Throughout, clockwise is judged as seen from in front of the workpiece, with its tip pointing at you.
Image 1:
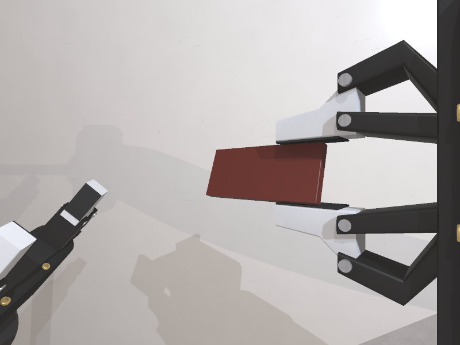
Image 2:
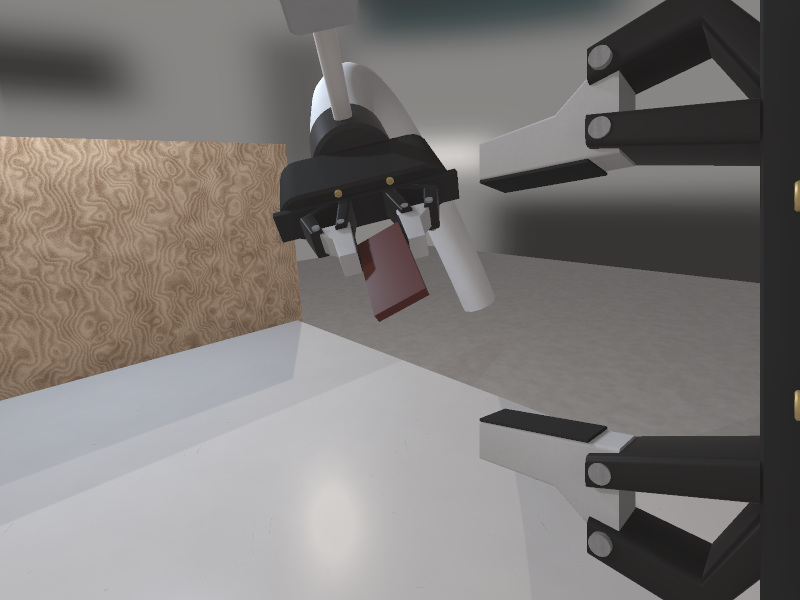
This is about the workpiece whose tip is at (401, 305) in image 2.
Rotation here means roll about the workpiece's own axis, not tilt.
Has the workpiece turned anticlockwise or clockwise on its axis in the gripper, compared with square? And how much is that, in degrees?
18° anticlockwise
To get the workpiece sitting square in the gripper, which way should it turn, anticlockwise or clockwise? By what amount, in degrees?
18° clockwise
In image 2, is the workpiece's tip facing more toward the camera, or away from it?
toward
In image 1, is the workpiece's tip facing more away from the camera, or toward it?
away
